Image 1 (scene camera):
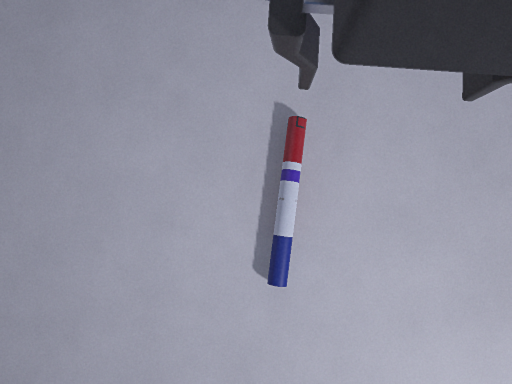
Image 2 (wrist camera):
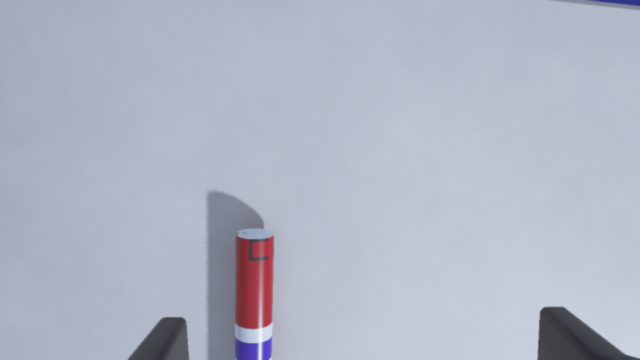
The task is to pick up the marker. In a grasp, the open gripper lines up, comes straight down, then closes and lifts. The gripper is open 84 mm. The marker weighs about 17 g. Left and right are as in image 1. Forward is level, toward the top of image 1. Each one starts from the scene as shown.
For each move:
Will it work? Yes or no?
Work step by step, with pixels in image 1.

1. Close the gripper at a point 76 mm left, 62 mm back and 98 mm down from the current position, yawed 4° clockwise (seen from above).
Open fingertips: [202, 191] and [300, 205]
Their height above the table: 7 mm
Way in: clear.
The fingers overlap it by 10 mm from their tips.
Width at the pads: 15 mm
Once gripped, the pads press on it head-on.
Weight: about 17 g
Center of mass: [287, 200], 3 mm horizontally from the middle of where it's gripped
The pads can hold that.
Answer: Yes

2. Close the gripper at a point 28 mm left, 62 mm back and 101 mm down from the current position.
Open fingertips: [258, 195] and [357, 202]
Their height above the table: 4 mm
Way in: clear.
The fingers overlap it by 12 mm from their tips.
Width at the pads: 15 mm
Once gripped, the pads press on it head-on.
Weight: about 17 g
Center of mass: [287, 200], 3 mm horizontally from the middle of where it's gripped
The pads can hold that.
Answer: Yes

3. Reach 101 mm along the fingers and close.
Open fingertips: [290, 124] and [387, 131]
Their height above the table: 4 mm
Way in: a finger hits the marker at [291, 132].
Answer: No

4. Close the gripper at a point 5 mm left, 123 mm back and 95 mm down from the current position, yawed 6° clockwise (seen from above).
Open fingertips: [286, 264] and [388, 283]
Their height above the table: 10 mm
Way in: a finger hits the marker at [278, 278].
Answer: No
